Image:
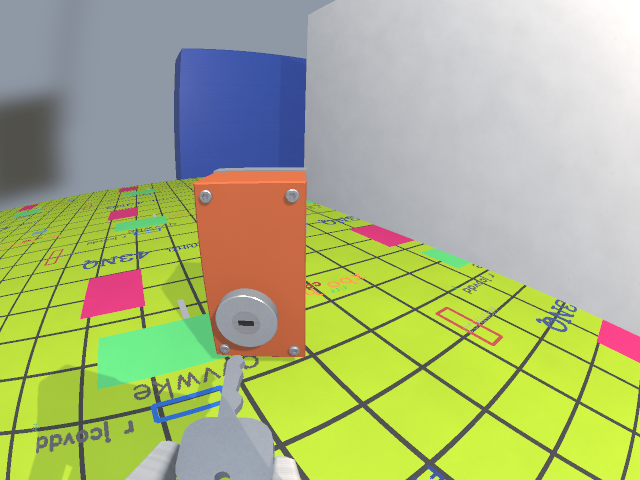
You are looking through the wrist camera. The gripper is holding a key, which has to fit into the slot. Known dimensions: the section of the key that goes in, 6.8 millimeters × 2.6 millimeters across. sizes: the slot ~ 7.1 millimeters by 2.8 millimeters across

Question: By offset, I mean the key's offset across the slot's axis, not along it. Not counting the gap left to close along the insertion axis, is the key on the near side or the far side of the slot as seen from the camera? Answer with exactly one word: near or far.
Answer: near

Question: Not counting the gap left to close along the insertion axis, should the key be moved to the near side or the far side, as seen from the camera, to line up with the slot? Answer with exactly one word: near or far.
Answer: far

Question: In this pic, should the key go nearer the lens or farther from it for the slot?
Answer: Farther

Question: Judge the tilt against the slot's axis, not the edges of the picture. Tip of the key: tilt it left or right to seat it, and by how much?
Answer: Right by 3°

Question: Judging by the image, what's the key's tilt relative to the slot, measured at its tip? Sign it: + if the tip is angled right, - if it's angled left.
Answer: -3°

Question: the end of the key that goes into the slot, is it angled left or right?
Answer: left
